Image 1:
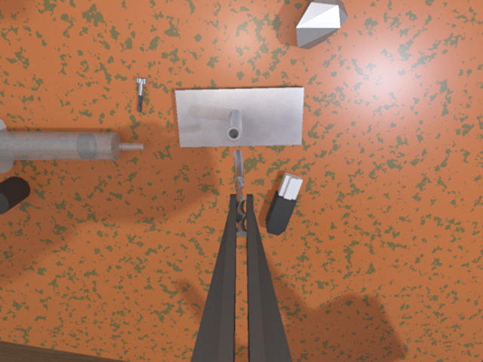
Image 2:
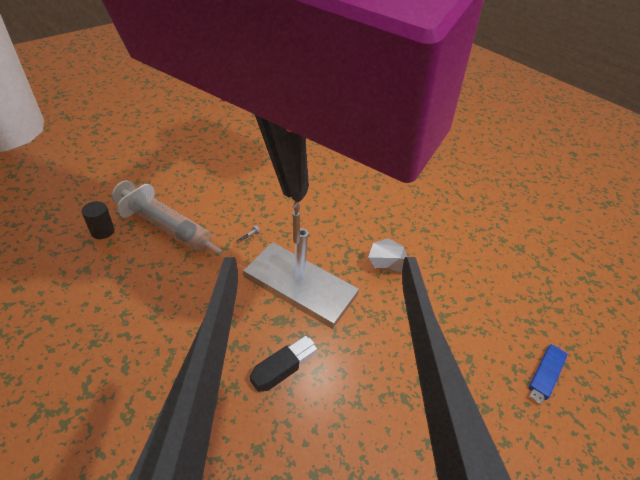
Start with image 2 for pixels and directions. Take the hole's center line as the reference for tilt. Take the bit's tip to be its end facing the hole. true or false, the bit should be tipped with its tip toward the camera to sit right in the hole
true
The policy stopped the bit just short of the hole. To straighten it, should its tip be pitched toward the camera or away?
Its tip should be pitched toward the camera.
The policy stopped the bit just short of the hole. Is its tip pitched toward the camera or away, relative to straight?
Its tip is pitched away from the camera.
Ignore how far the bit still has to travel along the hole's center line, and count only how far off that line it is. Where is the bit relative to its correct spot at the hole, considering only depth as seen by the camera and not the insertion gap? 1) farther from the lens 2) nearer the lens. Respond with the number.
2
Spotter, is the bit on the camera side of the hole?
Yes
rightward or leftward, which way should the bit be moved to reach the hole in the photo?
rightward
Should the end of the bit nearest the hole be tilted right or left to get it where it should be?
left
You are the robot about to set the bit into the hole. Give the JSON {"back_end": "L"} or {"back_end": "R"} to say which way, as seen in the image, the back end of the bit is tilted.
{"back_end": "L"}
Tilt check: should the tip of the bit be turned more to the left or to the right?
left
